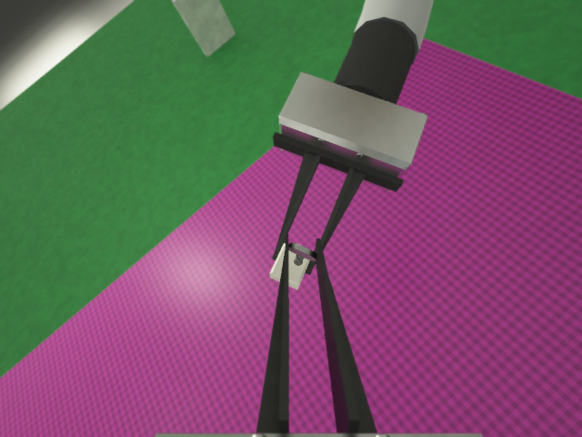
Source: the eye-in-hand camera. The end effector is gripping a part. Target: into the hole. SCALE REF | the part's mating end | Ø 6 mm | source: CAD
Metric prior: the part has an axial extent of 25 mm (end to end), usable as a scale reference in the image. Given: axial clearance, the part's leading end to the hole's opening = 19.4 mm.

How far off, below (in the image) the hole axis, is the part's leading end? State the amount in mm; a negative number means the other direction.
+2
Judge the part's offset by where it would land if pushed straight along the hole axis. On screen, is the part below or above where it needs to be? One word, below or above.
below
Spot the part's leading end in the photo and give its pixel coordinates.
(299, 256)
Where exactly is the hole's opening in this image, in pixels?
(298, 261)
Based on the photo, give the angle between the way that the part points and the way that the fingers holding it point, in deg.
44°
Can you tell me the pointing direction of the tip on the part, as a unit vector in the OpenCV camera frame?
[-0.06, 0.27, 0.96]
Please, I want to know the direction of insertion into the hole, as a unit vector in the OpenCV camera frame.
[-0.03, 0.34, 0.94]
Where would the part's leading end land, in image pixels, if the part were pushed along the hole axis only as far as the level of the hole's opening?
(298, 263)
